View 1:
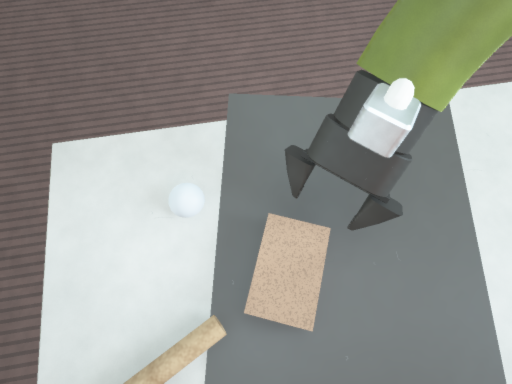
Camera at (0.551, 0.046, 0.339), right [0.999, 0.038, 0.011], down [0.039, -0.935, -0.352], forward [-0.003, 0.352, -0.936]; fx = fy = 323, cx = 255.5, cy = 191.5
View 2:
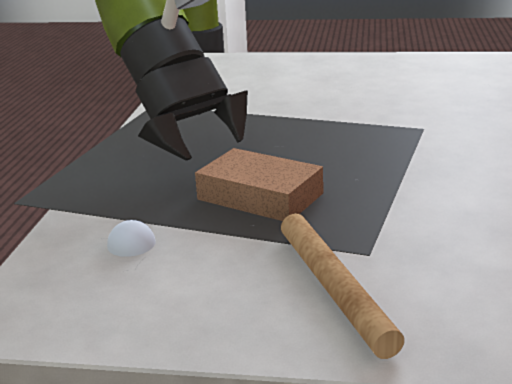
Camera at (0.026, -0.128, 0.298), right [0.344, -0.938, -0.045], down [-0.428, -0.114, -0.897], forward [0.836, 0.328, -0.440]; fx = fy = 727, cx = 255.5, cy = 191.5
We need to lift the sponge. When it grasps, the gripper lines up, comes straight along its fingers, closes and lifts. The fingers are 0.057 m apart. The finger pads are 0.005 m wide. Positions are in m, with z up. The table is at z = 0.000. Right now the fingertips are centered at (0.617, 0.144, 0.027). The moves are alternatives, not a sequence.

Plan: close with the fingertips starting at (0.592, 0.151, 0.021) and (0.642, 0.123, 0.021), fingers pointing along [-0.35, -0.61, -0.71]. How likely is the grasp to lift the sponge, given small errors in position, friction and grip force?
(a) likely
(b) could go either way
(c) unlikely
c

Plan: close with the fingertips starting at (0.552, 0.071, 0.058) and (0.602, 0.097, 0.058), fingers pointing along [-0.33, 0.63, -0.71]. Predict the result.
The fingers miss it, and close on air.
